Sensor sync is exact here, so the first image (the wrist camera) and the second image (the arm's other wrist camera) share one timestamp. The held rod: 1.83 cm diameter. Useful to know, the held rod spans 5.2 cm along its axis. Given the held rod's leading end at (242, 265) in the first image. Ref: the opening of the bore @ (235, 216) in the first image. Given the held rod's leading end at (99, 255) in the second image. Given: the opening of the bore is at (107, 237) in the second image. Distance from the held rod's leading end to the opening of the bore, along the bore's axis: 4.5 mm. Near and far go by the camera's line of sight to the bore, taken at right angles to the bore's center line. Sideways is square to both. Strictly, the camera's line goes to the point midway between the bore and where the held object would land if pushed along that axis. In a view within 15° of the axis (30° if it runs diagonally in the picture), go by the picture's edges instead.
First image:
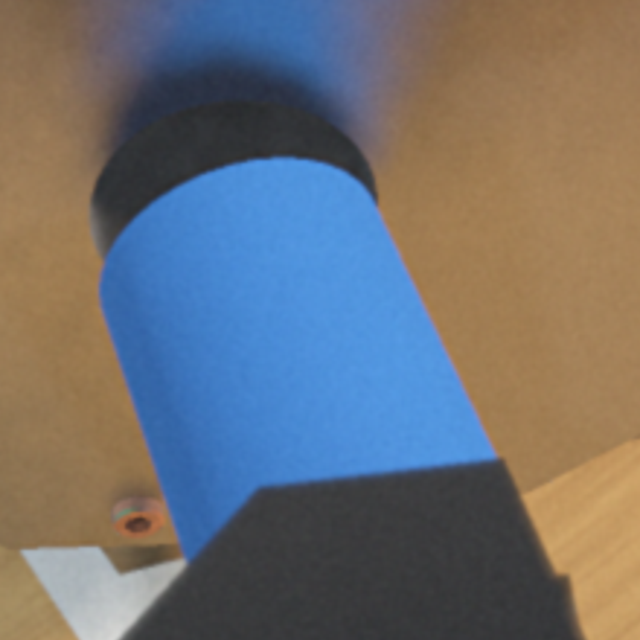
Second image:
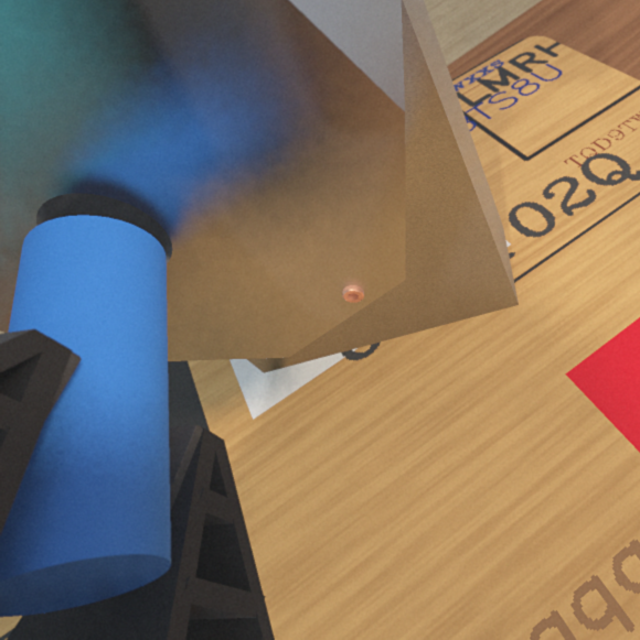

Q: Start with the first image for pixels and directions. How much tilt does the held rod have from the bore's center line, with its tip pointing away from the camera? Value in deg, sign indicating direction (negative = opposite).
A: -7
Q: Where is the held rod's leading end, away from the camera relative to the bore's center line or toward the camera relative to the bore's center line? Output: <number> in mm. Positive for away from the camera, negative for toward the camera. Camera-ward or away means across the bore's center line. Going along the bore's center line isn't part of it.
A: 0.0
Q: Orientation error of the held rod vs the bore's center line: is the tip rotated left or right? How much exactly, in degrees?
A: 11° left
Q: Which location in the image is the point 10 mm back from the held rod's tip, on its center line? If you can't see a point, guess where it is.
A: (293, 390)
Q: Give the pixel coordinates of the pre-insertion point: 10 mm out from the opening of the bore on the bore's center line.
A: (252, 329)
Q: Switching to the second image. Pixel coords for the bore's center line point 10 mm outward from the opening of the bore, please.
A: (87, 280)
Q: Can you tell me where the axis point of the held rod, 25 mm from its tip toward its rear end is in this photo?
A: (90, 385)
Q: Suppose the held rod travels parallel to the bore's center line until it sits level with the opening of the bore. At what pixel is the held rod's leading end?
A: (107, 237)
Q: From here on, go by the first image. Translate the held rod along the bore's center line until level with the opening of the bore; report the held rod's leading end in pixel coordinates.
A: (235, 216)
